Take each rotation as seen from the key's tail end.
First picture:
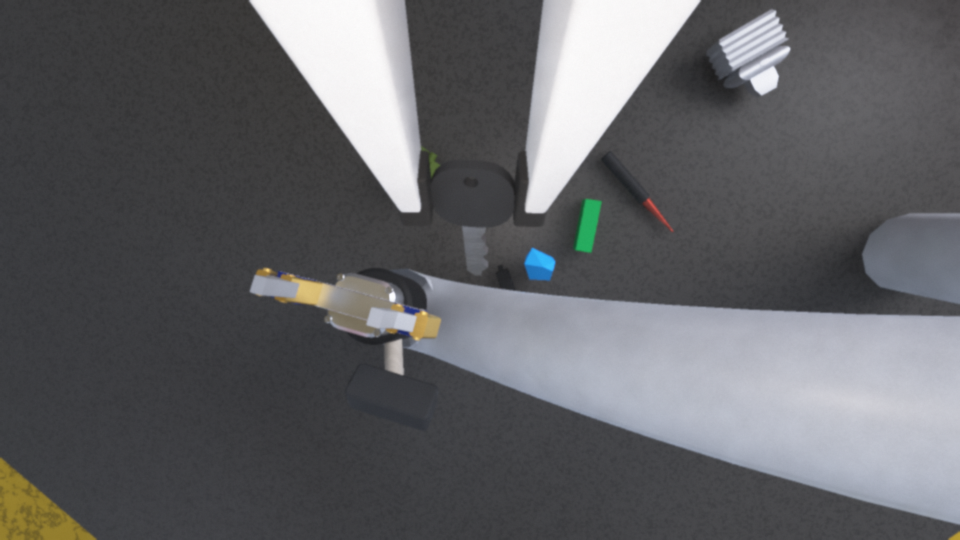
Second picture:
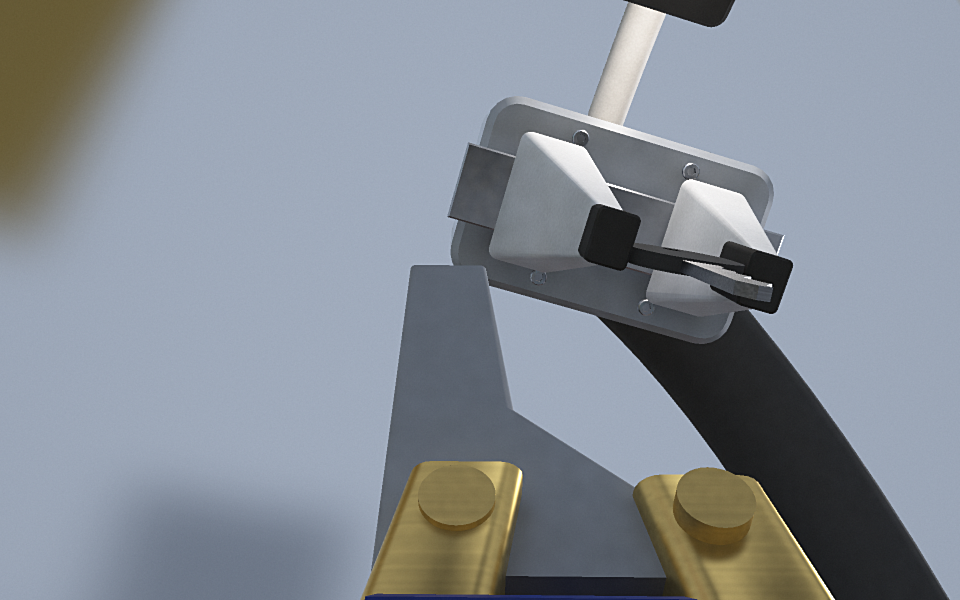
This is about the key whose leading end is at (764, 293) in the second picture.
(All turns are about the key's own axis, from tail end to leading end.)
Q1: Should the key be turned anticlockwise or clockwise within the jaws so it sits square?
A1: anticlockwise
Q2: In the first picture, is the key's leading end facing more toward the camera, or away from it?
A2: away
